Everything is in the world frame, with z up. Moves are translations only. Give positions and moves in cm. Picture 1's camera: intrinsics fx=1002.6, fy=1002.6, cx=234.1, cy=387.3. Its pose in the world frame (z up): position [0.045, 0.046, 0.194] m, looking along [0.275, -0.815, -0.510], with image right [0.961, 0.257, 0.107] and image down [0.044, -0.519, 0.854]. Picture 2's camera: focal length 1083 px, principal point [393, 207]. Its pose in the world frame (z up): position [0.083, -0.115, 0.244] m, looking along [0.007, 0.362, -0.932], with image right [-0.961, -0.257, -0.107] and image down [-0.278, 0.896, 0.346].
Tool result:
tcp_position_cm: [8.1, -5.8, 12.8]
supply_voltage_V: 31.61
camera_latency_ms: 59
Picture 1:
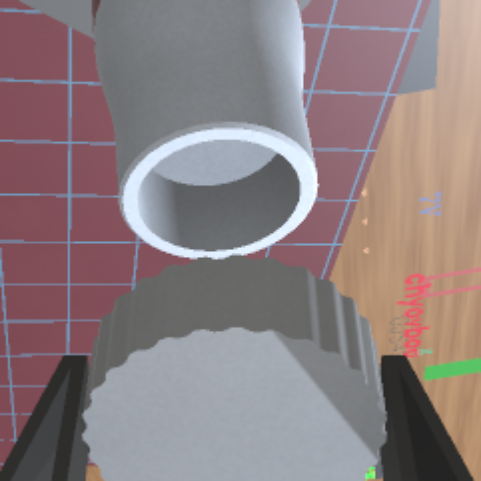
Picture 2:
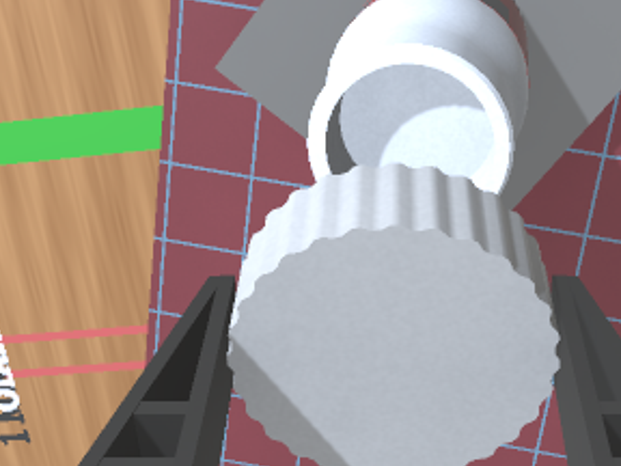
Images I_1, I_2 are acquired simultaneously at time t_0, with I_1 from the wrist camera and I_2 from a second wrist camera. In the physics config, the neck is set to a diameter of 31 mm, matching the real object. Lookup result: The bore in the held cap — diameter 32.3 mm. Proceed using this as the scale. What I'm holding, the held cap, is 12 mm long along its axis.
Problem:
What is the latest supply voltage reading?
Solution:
31.61 V
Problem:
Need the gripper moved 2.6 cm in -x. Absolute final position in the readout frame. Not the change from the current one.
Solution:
[5.5, -5.8, 12.8]
